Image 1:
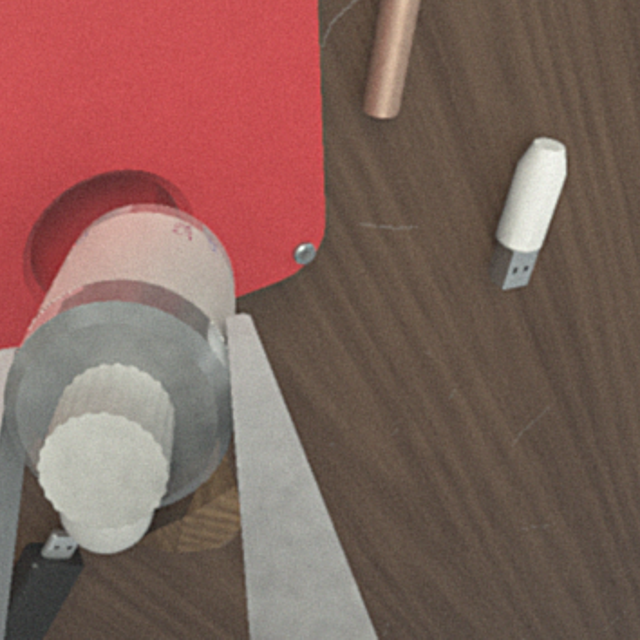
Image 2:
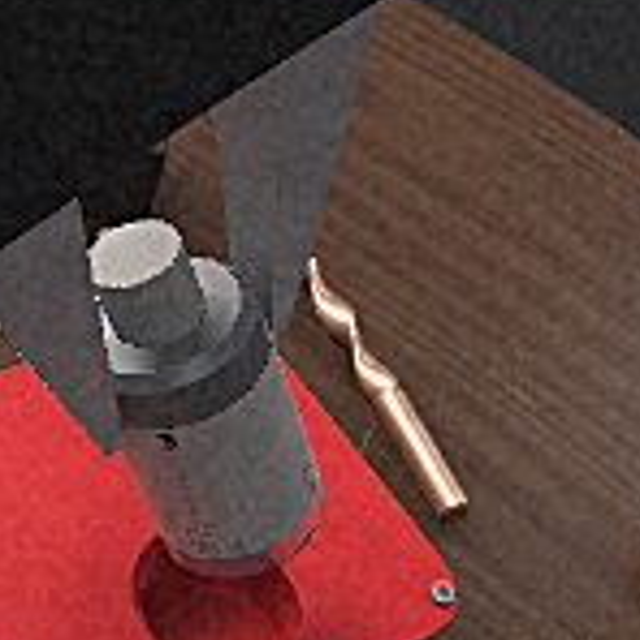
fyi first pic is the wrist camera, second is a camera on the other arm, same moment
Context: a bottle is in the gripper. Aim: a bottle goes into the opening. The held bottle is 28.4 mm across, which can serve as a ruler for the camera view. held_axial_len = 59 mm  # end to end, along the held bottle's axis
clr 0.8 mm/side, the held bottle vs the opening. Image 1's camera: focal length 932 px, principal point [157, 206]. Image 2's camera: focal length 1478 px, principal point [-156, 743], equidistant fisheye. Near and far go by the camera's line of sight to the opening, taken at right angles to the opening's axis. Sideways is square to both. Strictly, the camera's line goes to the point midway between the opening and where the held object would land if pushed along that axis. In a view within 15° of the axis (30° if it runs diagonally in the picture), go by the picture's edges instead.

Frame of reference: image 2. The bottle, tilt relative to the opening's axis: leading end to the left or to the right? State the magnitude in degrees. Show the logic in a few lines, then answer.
Leading end at [244, 517]
50 mm back along its center line: [153, 300]
If it were straight, that would be at [340, 316]
The difference has a component of 176.7 px to the left
At about 7.09 px/mm, that's 176.7 / 7.09 = 24.9 mm
Its tail end leans asin(24.9 / 50) = 30° that way, so its leading end points to the right
So: Right, 30°
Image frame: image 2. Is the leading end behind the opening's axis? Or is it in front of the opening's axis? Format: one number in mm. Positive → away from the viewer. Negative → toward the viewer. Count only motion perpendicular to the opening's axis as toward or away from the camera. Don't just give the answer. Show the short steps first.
Image 2: leading end at [244, 517], opening at [225, 599]
Image 1: leading end at [149, 282], opening at [111, 250]
Let g be the gap along the axis, d the offset away from image 2's camera, and s the offset to the right in image 2
s ≈ -3.5 mm
In image 2 it looks 13.8 mm out along the axis: 0.59 g + 0.8 d + 0.01 s = 13.8
In image 1 it looks 8.0 mm out along the axis: 0.63 g - 0.23 d + 0.74 s = 8.0
Solving: g = 18.2 mm, d = 3.9 mm
So: 3.9
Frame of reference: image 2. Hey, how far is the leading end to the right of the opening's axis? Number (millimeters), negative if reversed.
-3.5
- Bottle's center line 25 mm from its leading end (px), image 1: [134, 342]
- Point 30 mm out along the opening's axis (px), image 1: [173, 349]
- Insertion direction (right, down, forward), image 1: [-0.37, -0.50, 0.78]
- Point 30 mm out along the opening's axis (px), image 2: [276, 500]
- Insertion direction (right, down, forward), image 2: [-0.06, 0.44, 0.90]
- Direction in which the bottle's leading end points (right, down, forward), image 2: [0.45, 0.51, 0.73]
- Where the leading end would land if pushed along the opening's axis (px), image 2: [215, 575]
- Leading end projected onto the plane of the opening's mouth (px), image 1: [114, 226]
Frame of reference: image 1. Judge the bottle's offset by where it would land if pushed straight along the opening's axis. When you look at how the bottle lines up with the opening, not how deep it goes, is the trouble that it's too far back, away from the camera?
No
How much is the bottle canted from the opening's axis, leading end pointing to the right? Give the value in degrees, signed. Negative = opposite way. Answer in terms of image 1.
15
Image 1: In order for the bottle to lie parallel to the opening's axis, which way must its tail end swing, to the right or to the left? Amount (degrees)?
Right, 15°
